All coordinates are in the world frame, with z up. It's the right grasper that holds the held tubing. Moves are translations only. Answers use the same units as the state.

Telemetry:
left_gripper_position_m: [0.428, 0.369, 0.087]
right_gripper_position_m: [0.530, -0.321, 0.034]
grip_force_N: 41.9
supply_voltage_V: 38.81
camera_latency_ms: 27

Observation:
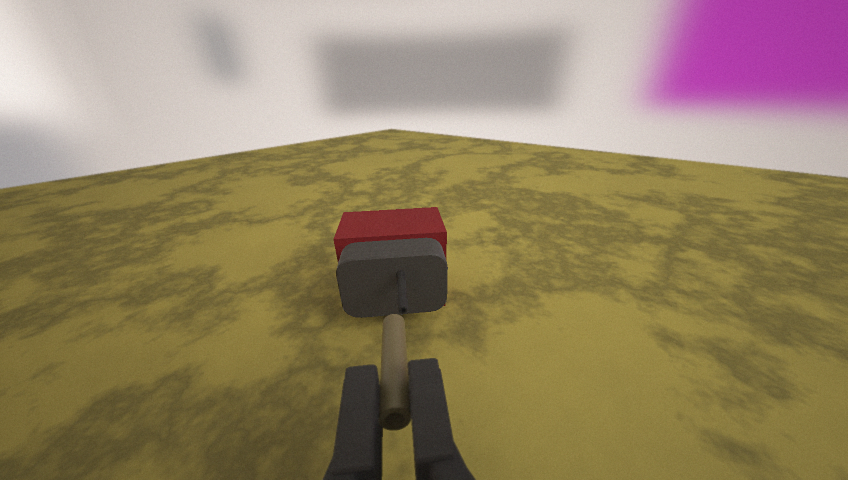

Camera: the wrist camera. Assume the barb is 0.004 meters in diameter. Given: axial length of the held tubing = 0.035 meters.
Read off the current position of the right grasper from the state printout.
[0.530, -0.321, 0.034]

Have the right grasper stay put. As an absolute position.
[0.530, -0.321, 0.034]
